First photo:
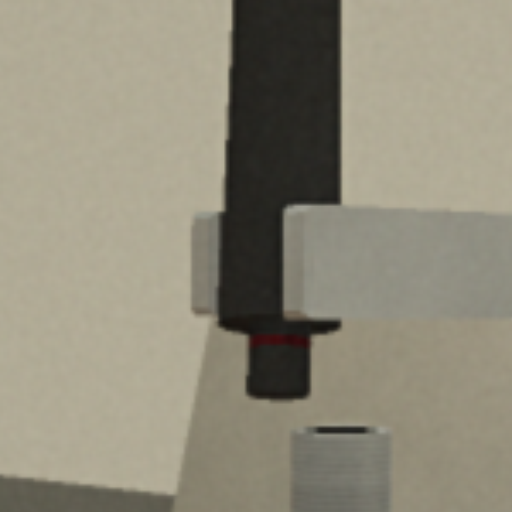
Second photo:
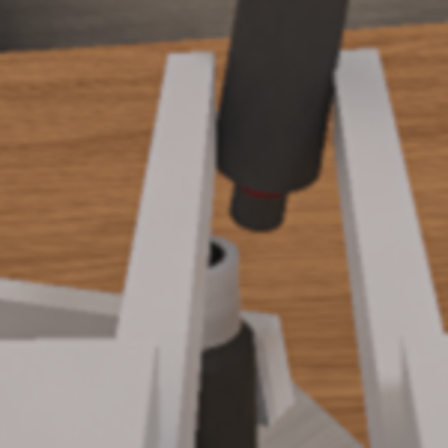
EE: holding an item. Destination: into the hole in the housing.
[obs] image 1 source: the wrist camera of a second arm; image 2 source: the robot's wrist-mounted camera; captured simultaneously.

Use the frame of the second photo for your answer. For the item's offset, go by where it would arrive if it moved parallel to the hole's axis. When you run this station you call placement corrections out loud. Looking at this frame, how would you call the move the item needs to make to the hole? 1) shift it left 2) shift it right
1
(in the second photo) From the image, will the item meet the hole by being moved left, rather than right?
Yes
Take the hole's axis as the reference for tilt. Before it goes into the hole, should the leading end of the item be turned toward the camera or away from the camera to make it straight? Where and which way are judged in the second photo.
toward
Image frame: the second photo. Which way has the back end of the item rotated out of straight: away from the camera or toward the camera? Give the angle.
Toward the camera, 7.9°
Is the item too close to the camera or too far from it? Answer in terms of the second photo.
Too far
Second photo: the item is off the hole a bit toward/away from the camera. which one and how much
away, 2.3 mm
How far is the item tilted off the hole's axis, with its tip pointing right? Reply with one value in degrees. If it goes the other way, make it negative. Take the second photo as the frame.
-9.5
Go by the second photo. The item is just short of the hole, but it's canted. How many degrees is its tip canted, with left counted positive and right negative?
+9.5°
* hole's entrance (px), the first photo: (341, 429)
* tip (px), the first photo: (278, 396)
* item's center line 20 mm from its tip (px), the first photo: (282, 178)
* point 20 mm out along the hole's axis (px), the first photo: (341, 197)
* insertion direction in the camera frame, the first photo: [0.00, 1.00, -0.03]
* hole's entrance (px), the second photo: (194, 254)
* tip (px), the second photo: (256, 216)
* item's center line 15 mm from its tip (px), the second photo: (278, 83)
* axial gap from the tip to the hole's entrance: 2.6 mm
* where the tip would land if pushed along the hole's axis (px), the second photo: (256, 241)
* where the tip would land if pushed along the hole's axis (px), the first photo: (278, 425)
